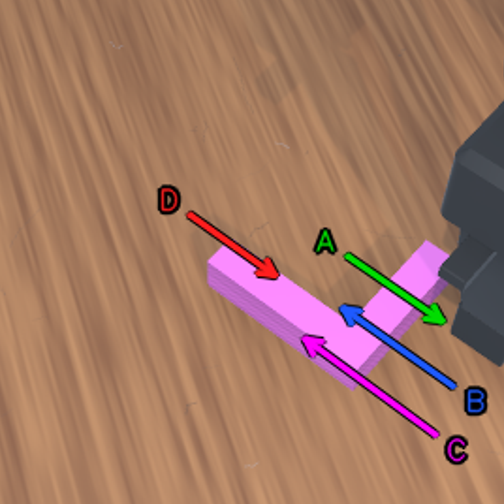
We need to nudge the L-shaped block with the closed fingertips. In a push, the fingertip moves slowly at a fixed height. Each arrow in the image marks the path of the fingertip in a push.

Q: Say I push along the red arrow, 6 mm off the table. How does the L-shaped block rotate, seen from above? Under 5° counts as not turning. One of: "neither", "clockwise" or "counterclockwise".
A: neither

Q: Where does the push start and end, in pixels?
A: From (190, 214) to (274, 275)
